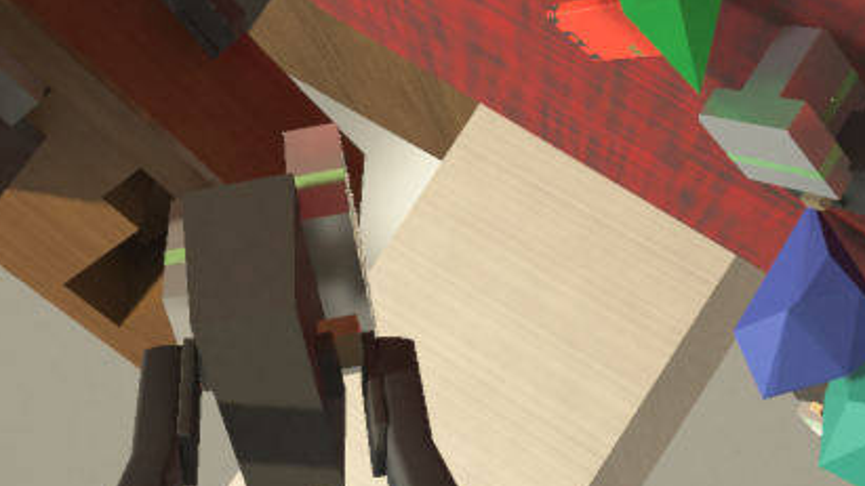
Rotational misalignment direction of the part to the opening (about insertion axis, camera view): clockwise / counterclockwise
clockwise
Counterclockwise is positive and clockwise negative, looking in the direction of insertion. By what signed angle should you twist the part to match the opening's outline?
+30°
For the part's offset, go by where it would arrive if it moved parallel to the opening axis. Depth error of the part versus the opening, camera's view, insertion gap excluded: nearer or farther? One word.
nearer
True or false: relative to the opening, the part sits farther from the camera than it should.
False
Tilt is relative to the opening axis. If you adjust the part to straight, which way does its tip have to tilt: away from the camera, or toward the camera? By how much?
Toward the camera, 7 degrees
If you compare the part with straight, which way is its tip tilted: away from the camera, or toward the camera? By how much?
Away from the camera, 7 degrees
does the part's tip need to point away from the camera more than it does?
no
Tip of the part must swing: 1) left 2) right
2
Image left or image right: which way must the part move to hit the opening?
Image left
